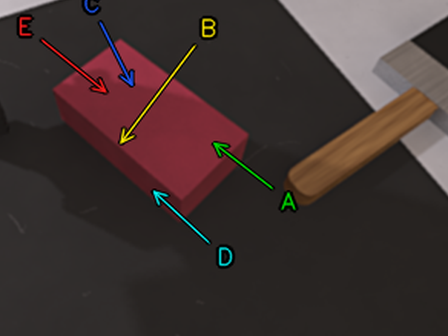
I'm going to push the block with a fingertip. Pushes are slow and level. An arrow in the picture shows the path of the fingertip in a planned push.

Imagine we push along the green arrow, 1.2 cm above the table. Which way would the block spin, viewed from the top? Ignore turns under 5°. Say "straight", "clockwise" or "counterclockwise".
counterclockwise
